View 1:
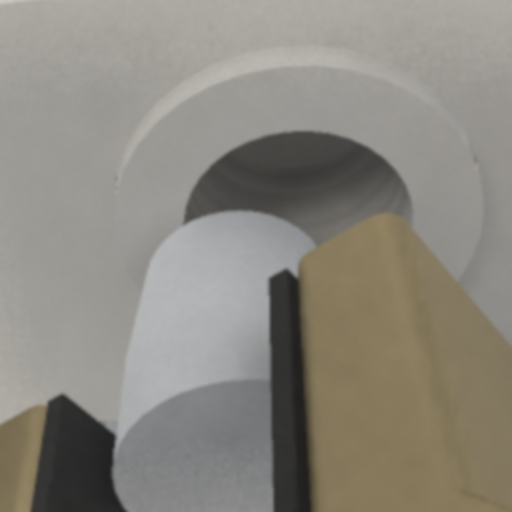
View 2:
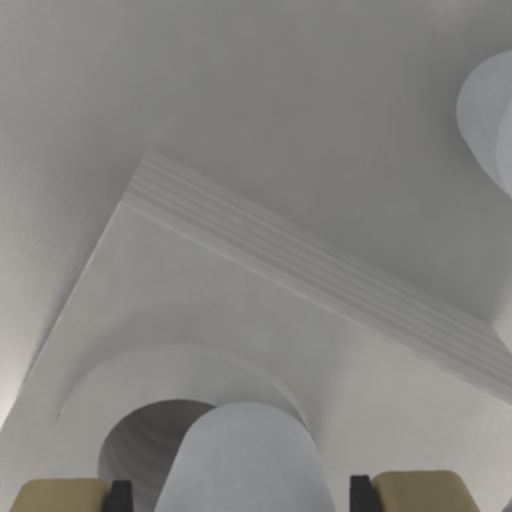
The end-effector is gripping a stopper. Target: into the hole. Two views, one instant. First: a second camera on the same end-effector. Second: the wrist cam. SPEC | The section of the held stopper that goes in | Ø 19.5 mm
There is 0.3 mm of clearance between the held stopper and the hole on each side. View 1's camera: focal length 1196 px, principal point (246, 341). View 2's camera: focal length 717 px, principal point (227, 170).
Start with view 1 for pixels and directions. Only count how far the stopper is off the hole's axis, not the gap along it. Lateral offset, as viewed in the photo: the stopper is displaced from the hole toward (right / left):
Left
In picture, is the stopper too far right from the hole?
No
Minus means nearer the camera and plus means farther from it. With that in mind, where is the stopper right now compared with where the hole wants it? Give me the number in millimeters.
+5.9 mm
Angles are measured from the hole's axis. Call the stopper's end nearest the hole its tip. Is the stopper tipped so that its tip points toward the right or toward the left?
Its tip points toward the left.
